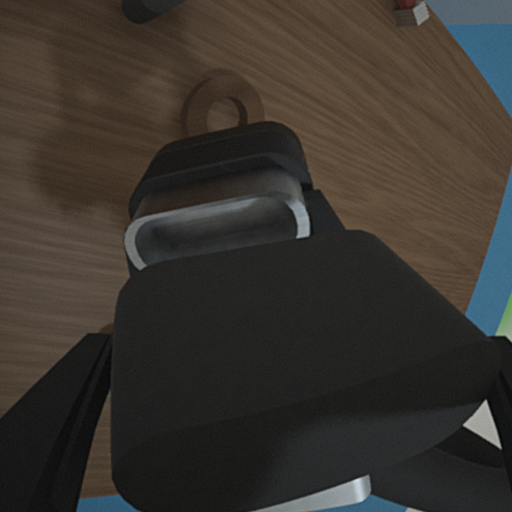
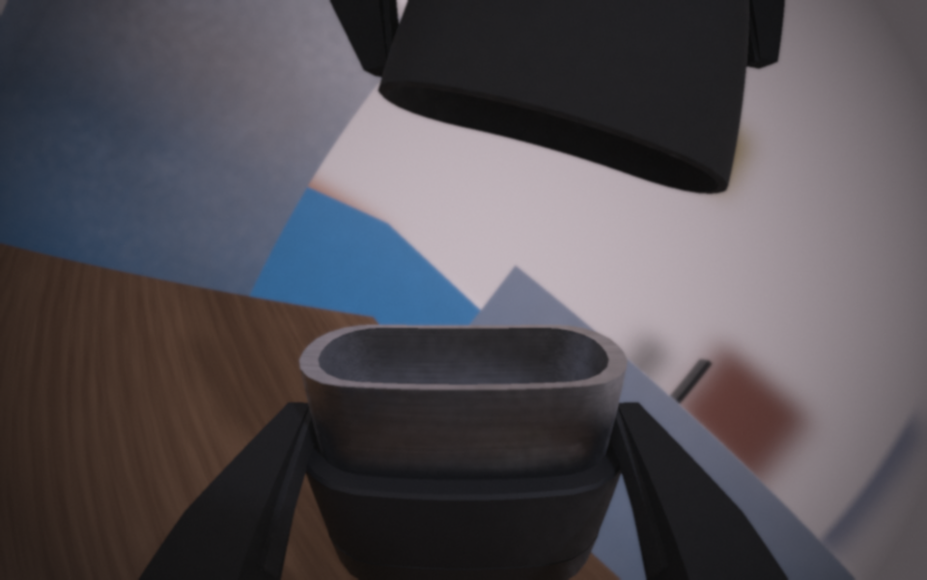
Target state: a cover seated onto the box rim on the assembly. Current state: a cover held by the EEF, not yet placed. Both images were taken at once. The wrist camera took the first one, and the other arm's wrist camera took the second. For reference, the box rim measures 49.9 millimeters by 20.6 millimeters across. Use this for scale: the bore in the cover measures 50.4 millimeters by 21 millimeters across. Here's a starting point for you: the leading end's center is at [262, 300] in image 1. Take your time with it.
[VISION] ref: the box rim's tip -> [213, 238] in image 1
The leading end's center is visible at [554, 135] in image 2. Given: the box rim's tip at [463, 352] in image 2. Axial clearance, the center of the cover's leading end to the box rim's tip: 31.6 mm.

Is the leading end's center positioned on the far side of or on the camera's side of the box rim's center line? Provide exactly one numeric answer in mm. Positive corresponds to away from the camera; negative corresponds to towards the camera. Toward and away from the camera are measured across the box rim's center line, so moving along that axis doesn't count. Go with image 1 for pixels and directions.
-7.9
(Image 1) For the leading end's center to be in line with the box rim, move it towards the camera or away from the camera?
away
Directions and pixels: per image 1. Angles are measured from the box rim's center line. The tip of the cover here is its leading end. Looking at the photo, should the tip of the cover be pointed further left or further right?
It should be pointed further right.
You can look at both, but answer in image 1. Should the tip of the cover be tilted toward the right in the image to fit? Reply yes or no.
yes
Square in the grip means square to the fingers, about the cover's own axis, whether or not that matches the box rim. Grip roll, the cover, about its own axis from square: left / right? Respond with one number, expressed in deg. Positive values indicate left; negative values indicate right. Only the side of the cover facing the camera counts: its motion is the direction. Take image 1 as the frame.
+1
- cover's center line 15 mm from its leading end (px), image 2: [576, 47]
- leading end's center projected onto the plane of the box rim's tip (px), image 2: [544, 339]
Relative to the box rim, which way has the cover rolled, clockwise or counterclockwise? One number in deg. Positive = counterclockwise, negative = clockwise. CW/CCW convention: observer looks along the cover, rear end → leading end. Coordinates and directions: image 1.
-10
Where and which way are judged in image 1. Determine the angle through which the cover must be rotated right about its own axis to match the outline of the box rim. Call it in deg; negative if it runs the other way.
-10
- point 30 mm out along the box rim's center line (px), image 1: [202, 320]
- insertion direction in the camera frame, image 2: [0.00, 0.95, 0.30]
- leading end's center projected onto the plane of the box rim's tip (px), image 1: [259, 215]
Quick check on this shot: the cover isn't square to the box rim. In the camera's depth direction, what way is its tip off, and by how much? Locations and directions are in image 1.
Away from the camera, 7°
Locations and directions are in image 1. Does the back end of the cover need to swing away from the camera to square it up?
Yes
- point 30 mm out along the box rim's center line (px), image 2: [463, 140]
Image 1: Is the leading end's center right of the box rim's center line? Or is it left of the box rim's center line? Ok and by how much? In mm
11.2 mm right
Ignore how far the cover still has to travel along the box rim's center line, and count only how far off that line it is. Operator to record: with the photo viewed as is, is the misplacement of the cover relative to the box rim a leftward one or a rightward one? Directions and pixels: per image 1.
Rightward
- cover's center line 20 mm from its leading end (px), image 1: [298, 377]
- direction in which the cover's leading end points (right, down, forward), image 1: [-0.34, -0.39, 0.86]
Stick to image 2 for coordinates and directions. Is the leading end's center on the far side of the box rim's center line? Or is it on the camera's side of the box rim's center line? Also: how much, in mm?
5.7 mm to the far side
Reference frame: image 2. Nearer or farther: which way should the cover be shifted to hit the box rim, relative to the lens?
Nearer
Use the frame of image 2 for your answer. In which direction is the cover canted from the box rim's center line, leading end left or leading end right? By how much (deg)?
14° left
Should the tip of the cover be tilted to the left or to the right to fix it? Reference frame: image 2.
The tip should be tilted to the right.
